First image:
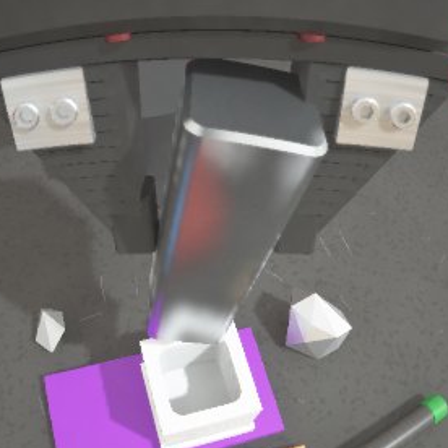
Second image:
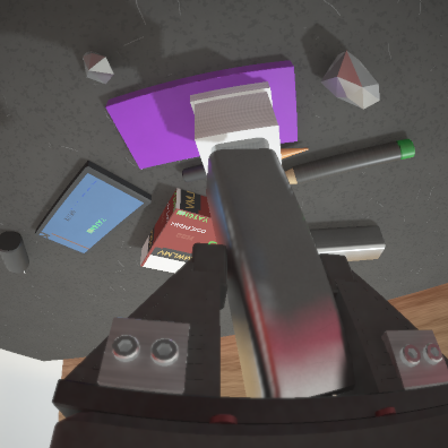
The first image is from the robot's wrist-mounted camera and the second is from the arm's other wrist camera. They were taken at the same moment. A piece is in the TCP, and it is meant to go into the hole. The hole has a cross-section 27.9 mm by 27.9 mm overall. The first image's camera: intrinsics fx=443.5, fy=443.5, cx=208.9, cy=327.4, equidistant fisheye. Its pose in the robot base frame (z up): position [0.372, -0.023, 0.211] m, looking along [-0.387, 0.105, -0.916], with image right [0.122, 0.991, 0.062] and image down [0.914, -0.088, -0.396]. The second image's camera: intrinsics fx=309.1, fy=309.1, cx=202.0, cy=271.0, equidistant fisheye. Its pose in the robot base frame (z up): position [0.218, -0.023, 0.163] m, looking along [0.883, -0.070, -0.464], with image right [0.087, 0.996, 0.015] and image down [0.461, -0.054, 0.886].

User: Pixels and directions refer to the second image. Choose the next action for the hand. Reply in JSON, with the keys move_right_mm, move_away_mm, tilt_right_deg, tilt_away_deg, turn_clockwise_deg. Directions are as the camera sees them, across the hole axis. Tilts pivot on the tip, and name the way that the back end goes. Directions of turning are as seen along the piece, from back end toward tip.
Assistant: {"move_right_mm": 2.1, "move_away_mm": 17.1, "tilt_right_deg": -8, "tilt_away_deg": 0, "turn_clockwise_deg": -16}
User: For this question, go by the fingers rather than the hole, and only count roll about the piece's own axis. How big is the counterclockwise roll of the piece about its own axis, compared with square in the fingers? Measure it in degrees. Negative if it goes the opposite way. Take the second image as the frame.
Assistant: 0
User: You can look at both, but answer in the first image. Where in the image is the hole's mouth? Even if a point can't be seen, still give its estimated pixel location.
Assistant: (199, 374)
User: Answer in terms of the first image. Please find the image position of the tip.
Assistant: (185, 308)
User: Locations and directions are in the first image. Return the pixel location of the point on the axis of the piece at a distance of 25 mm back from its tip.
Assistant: (198, 270)
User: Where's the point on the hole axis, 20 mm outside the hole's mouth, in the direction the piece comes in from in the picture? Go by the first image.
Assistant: (202, 357)
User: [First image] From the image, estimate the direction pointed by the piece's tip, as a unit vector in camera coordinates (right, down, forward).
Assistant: [-0.19, 0.41, 0.89]
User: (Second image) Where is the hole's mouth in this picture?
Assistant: (242, 161)
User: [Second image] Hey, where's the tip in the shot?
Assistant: (239, 172)
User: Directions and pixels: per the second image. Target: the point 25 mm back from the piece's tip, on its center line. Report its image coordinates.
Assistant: (254, 220)
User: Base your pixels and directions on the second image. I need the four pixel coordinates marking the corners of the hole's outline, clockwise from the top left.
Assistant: (208, 145), (268, 135), (272, 177), (220, 184)
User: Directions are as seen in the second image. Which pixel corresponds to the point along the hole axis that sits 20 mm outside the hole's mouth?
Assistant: (246, 191)
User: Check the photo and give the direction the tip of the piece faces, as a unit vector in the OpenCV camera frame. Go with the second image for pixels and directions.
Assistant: [-0.15, -0.87, 0.48]
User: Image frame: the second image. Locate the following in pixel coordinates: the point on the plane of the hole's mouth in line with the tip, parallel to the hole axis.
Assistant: (234, 135)
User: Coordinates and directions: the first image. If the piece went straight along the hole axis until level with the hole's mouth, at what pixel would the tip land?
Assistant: (185, 335)
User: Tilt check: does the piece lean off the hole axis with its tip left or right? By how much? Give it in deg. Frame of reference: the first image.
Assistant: Left, 7 degrees
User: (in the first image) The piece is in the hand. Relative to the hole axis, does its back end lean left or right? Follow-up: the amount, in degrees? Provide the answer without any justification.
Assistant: Right, 7 degrees
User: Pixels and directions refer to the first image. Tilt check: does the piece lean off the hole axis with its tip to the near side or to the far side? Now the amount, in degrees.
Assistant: Near side, 2 degrees
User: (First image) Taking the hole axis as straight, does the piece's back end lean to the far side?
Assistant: Yes
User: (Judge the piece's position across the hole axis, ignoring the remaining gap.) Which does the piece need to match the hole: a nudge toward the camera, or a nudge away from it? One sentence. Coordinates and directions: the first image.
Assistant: It needs a nudge toward the camera.
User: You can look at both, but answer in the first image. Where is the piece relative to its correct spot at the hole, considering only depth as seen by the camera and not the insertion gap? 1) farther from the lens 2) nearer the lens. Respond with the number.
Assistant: 1
